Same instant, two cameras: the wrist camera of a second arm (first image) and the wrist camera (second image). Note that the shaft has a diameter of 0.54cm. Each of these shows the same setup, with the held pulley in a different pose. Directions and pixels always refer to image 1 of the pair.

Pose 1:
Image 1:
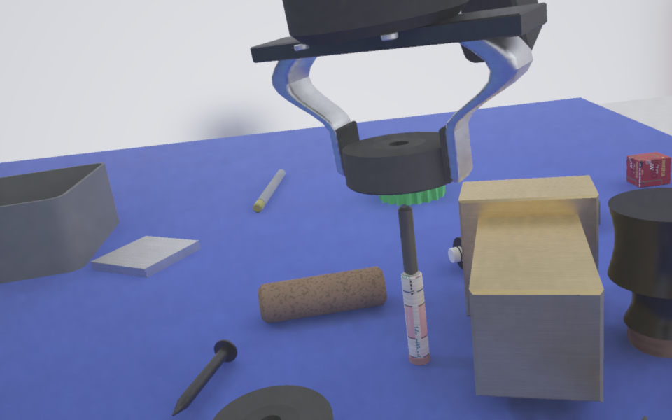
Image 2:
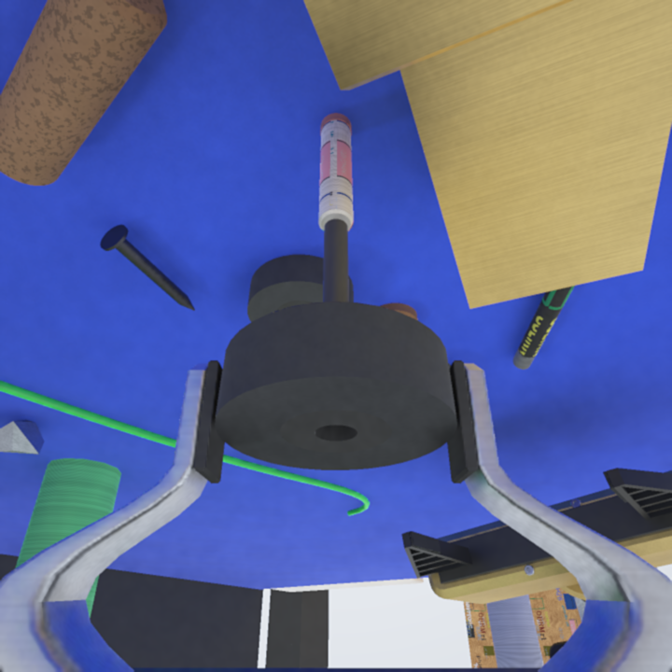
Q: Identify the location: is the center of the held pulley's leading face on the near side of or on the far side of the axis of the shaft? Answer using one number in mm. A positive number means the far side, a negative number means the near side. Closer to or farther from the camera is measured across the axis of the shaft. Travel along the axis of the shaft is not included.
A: 0.0
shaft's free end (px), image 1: (404, 206)
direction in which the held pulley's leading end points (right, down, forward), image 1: [0.13, 0.95, 0.29]

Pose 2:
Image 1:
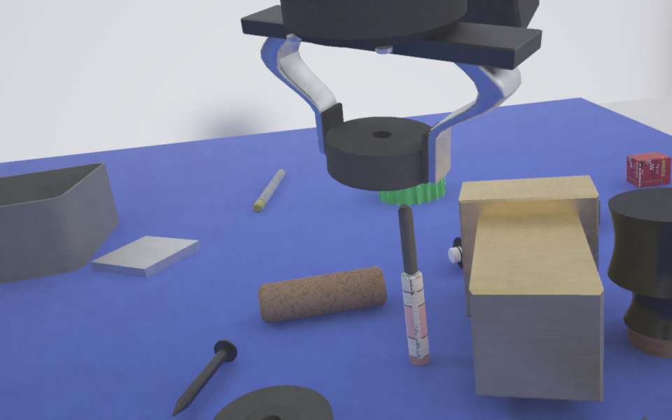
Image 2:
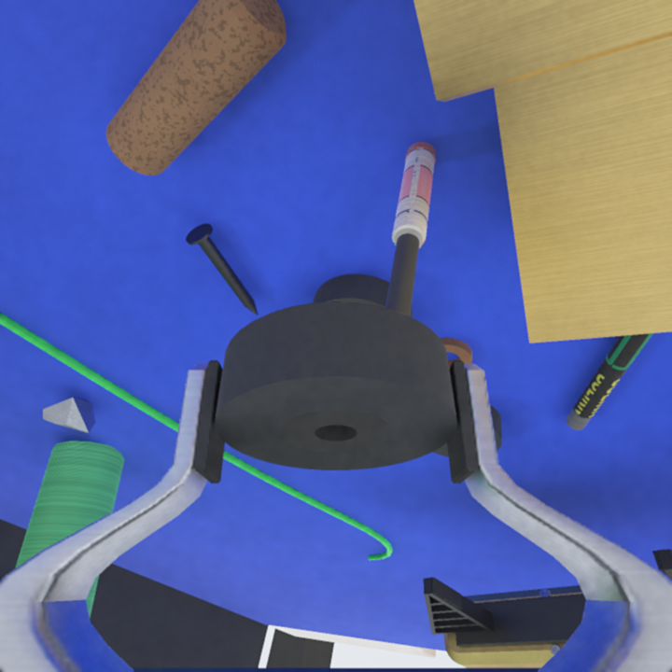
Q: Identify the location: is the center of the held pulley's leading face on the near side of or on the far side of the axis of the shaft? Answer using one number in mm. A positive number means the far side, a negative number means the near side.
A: +7.0
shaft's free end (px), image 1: (404, 206)
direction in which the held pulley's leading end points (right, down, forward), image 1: [0.03, 0.88, 0.47]

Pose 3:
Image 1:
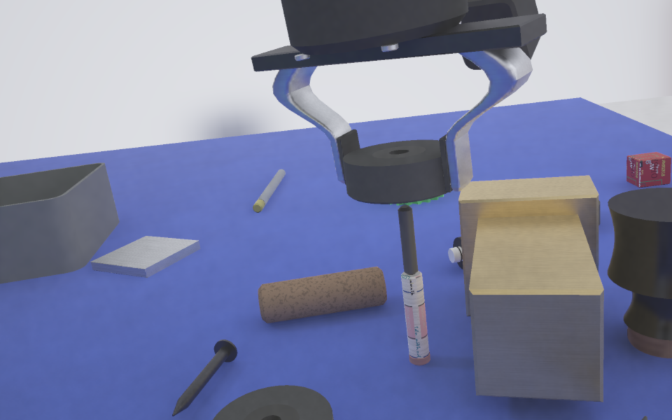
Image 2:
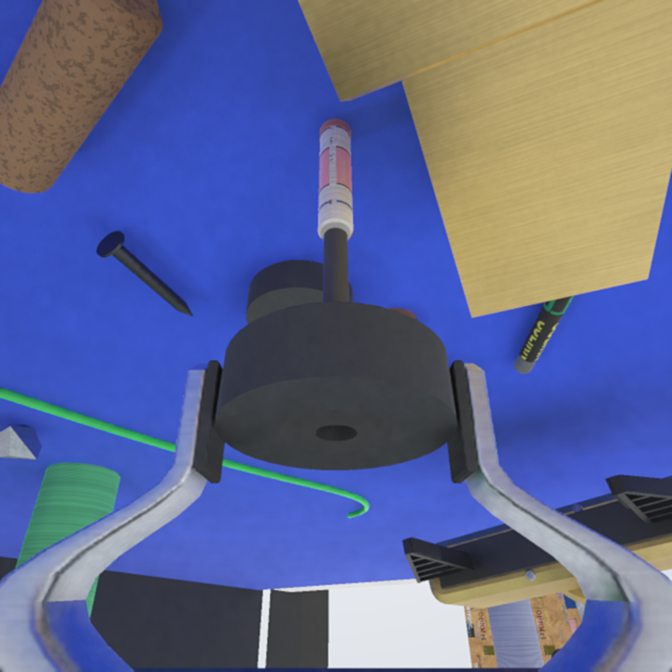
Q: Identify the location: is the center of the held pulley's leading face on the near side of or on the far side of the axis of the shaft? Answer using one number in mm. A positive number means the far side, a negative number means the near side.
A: -0.2
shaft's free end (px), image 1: (404, 206)
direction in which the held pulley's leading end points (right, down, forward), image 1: [0.13, 0.95, 0.29]

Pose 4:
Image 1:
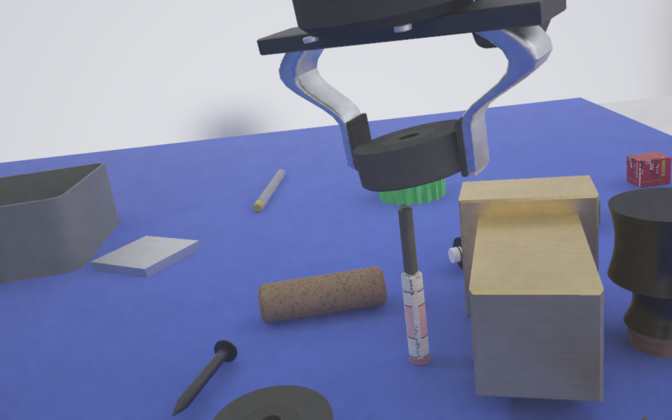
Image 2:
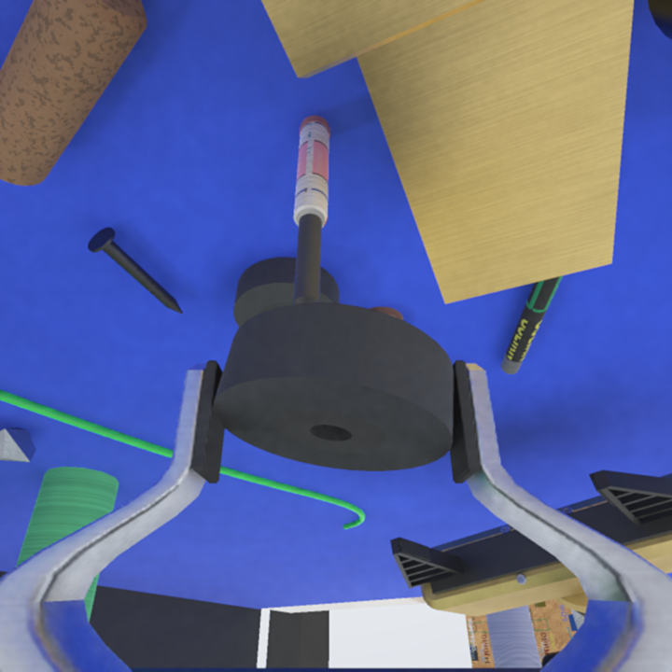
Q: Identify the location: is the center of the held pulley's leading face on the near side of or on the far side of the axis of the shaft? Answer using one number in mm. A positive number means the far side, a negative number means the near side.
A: -4.0
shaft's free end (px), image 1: (404, 206)
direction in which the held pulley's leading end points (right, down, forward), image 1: [0.27, 0.93, 0.24]

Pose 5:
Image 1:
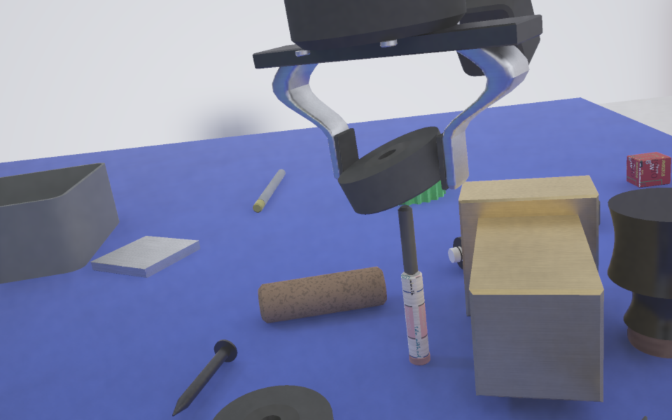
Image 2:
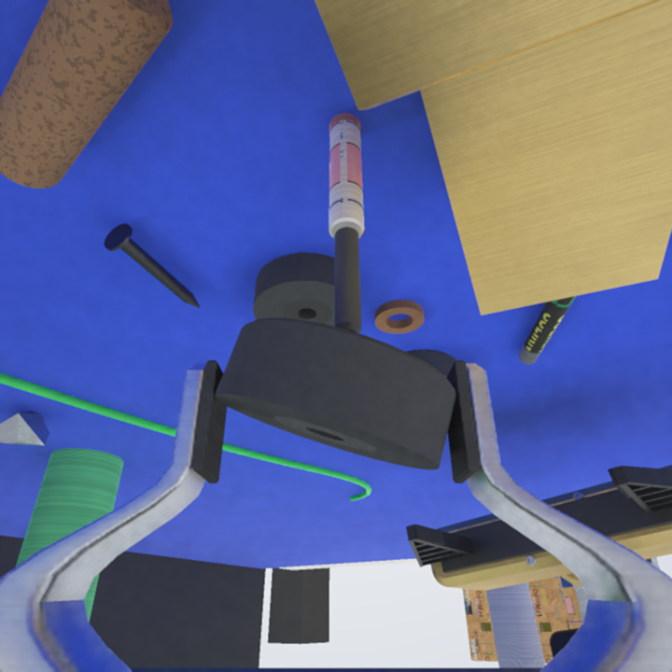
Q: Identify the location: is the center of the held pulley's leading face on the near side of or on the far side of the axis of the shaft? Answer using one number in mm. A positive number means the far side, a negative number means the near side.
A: +1.3
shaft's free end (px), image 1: (404, 206)
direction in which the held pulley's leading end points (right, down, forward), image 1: [0.48, 0.84, 0.24]

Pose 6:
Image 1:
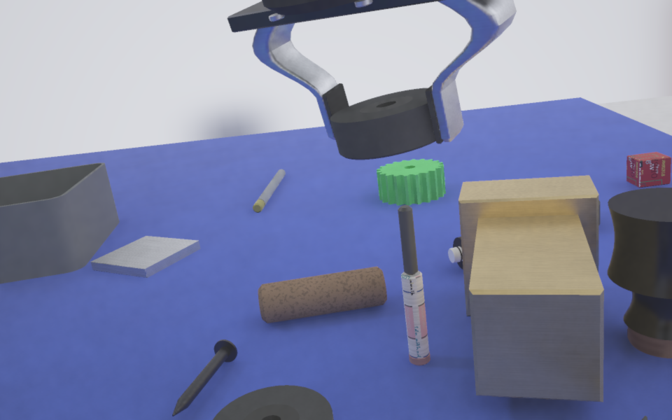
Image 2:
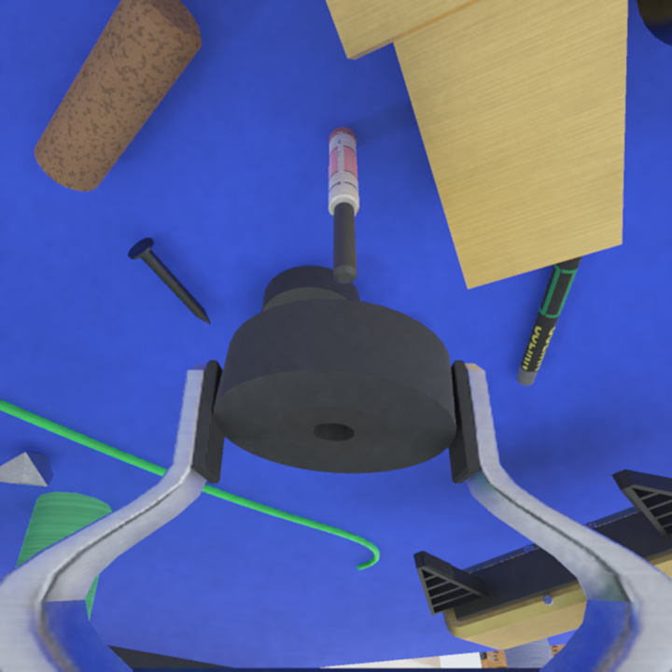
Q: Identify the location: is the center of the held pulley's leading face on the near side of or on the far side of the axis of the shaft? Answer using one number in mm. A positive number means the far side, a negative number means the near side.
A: +0.9
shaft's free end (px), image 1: (404, 206)
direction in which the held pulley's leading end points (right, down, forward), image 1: [0.25, 0.91, 0.33]
